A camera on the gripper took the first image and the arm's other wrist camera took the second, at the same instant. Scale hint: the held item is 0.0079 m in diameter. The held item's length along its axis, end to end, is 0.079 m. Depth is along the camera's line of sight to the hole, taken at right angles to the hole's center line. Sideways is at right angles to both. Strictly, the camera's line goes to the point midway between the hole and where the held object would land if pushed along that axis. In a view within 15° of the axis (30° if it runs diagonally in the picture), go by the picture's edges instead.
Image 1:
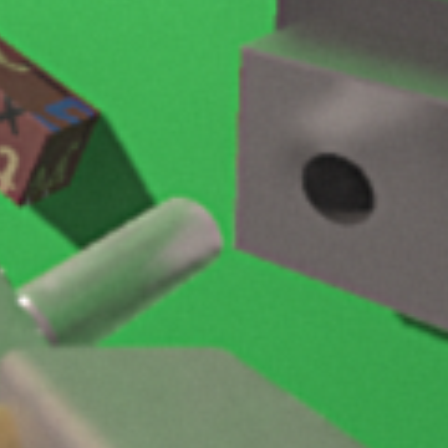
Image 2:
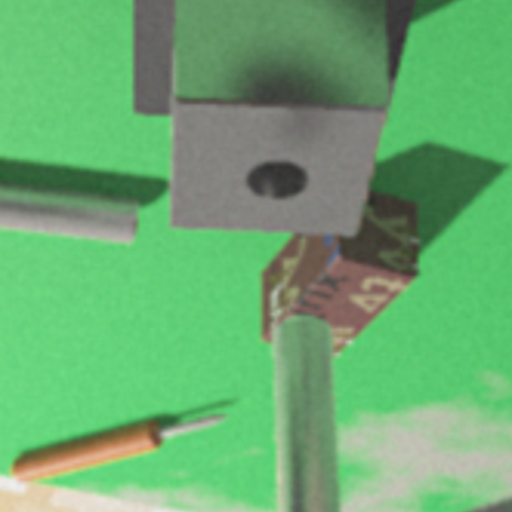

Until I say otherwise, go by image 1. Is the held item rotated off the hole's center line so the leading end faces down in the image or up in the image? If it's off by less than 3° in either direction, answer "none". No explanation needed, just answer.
none
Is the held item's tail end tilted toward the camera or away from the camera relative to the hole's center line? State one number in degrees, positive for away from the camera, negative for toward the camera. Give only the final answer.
1
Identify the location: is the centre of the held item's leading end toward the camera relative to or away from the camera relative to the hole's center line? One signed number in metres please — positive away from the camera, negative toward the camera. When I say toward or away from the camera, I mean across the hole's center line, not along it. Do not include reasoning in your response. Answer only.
0.0098
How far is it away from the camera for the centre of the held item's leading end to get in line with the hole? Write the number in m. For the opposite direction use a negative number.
-0.0098
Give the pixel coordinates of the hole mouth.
(337, 189)
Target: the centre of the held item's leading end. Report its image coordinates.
(191, 230)
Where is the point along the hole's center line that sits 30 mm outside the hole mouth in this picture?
(220, 264)
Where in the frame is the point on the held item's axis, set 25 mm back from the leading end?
(76, 304)
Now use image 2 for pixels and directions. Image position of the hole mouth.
(277, 180)
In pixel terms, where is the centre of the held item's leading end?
(302, 327)
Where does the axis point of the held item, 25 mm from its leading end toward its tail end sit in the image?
(309, 497)
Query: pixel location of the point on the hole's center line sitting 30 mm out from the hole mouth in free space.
(278, 382)
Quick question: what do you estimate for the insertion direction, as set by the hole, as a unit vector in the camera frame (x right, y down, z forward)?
[0.01, -0.94, 0.34]
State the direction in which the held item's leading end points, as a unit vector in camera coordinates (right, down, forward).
[-0.02, -0.94, 0.34]
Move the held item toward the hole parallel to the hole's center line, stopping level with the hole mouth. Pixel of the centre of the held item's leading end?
(300, 224)
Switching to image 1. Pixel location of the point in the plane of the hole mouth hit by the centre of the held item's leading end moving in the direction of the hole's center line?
(253, 194)
